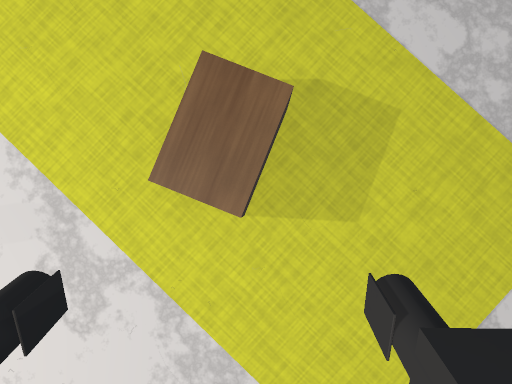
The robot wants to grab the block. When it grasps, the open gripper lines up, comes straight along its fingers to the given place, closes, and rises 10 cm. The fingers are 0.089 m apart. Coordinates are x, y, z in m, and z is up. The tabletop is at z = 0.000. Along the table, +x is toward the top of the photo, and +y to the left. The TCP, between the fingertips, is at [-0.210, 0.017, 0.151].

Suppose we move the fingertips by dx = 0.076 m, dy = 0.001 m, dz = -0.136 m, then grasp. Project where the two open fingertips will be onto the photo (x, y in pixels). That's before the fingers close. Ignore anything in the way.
[179, 136] and [301, 136]

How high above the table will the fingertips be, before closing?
0.015 m

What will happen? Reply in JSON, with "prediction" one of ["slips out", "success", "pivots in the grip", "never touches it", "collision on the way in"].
{"prediction": "collision on the way in"}
